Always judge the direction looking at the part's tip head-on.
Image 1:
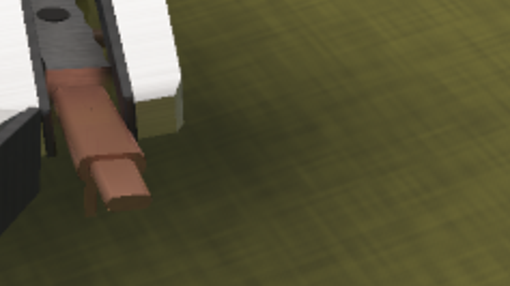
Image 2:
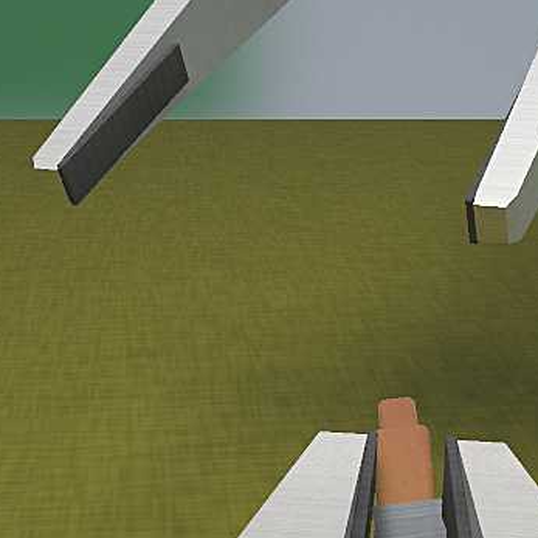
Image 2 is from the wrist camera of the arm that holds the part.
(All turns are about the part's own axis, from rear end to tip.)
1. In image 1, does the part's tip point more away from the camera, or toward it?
Toward
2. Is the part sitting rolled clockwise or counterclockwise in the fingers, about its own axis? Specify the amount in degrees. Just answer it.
Clockwise, 9 deg
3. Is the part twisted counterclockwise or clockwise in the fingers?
Clockwise
